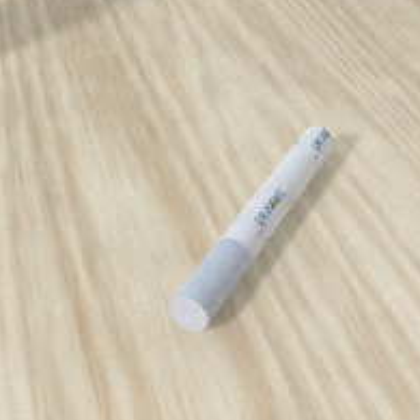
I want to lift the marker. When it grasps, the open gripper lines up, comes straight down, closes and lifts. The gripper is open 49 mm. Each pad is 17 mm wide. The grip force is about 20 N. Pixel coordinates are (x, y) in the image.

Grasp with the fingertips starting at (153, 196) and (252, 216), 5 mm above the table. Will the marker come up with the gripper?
No
